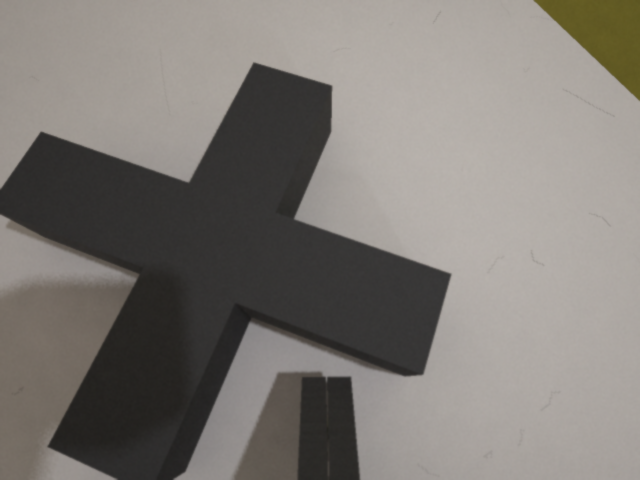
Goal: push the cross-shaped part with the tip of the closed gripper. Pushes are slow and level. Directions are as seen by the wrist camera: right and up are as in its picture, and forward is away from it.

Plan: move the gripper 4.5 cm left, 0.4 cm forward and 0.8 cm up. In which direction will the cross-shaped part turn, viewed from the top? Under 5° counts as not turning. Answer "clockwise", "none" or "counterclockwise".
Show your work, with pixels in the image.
The push goes from (327, 404) to (156, 367).
In the image, it goes mostly left.
The center of mass is at (221, 253). Projected to the push's height, it's at (224, 257).
The push's line passes below the center of mass.
Pushing left, below the center of mass, turns it clockwise.
Answer: clockwise
